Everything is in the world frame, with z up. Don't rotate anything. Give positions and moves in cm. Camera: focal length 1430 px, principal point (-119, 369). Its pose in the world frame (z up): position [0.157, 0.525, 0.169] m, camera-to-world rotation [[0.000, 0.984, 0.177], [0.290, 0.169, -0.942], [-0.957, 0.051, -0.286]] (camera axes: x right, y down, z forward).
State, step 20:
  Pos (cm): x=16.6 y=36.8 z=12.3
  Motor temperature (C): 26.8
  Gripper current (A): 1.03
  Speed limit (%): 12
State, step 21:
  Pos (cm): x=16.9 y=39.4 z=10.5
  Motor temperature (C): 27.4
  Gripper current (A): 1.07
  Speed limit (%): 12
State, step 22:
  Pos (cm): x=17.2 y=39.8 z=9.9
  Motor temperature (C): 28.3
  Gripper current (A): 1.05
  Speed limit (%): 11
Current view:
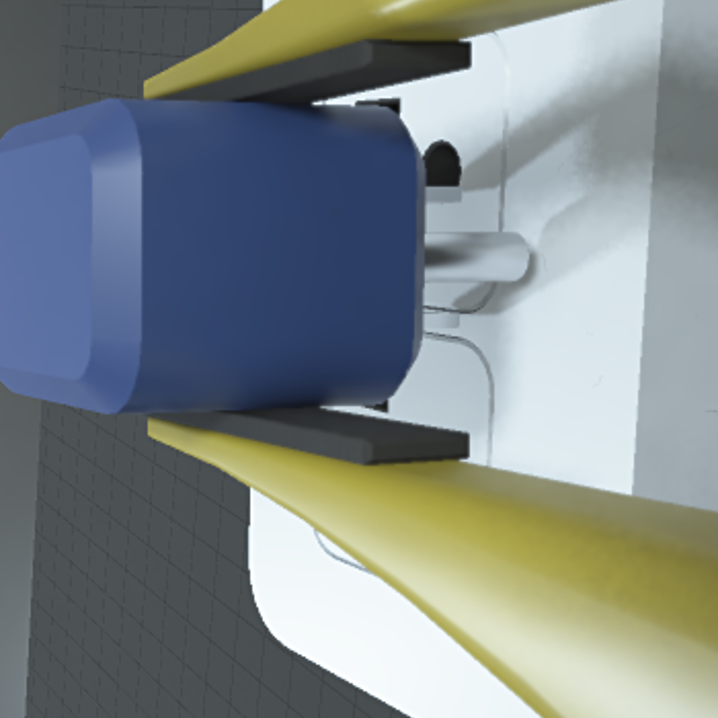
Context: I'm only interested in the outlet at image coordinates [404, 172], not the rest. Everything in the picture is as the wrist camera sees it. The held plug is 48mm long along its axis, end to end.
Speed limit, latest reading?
11%

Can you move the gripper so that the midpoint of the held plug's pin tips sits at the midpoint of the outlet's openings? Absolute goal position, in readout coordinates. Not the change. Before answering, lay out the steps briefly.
Now at x=17.2 y=39.8 z=9.9
Move by x=-0.8 y=-1.4 z=-0.2
x: 17.2 - 0.8 = 16.4
y: 39.8 - 1.4 = 38.4
z: 9.9 - 0.2 = 9.7
Answer: x=16.4 y=38.4 z=9.7
